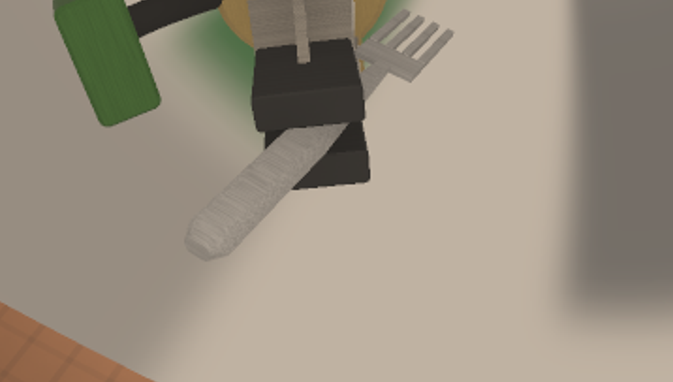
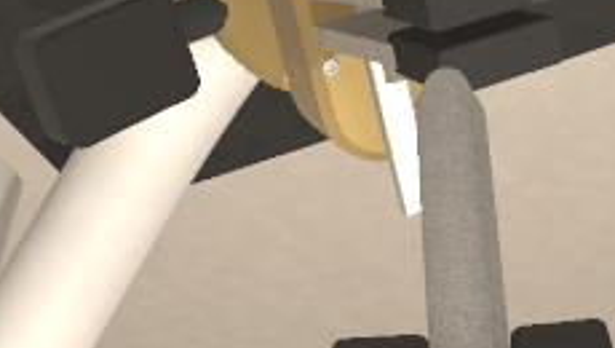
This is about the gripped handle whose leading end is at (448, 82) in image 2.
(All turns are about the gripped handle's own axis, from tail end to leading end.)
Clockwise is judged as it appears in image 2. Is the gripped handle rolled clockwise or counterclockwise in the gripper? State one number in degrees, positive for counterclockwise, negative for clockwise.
19
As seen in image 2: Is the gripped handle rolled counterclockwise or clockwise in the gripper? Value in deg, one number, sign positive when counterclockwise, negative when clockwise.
19
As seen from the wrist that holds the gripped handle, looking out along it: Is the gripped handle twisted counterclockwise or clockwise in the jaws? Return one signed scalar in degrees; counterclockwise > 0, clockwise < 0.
19
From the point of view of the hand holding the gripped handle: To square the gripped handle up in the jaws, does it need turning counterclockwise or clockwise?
clockwise
